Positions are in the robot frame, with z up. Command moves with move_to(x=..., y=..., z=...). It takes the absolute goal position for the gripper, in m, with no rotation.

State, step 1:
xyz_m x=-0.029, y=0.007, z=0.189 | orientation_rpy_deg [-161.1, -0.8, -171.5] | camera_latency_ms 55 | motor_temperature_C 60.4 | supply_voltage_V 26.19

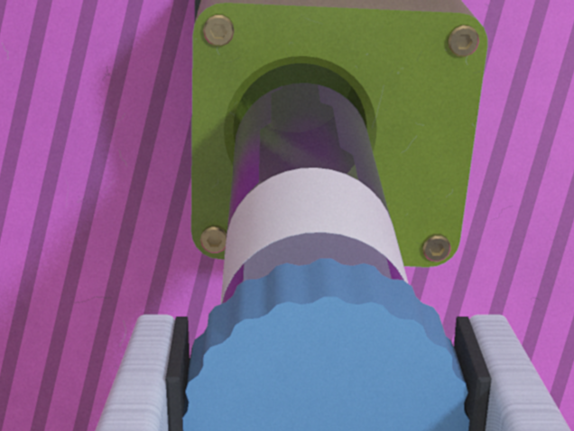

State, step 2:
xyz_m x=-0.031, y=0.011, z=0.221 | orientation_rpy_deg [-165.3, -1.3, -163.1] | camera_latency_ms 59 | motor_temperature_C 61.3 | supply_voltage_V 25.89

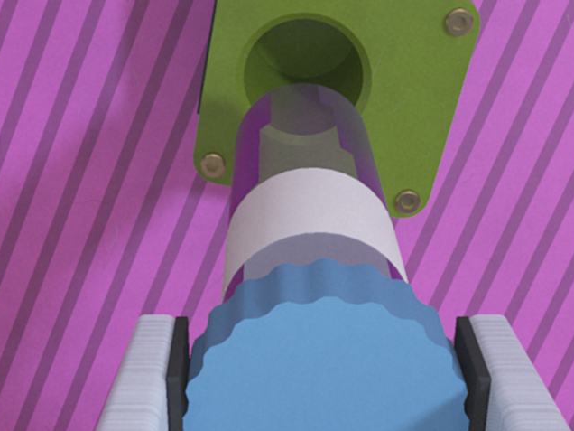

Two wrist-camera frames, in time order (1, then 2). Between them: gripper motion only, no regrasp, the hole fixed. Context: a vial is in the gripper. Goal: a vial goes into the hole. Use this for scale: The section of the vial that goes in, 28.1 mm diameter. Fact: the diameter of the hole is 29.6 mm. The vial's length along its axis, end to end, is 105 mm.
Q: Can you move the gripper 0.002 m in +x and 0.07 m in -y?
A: move_to(x=-0.029, y=-0.059, z=0.221)
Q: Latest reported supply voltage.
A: 25.89 V
